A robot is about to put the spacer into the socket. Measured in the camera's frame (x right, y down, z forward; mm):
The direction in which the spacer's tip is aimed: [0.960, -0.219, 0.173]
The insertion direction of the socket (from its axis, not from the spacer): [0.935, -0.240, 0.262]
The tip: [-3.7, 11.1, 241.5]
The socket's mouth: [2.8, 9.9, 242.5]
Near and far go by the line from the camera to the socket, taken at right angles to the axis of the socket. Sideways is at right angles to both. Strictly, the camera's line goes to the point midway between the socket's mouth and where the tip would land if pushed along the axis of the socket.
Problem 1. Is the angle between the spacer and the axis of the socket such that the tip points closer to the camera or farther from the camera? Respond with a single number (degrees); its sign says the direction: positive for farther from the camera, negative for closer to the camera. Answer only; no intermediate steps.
-5
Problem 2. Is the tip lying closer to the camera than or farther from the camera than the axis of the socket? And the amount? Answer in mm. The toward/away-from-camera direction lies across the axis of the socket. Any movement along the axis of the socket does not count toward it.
farther, 0.8 mm
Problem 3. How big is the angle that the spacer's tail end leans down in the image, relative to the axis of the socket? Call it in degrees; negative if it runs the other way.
-2
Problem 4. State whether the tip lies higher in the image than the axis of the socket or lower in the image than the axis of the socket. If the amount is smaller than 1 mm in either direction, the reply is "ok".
ok
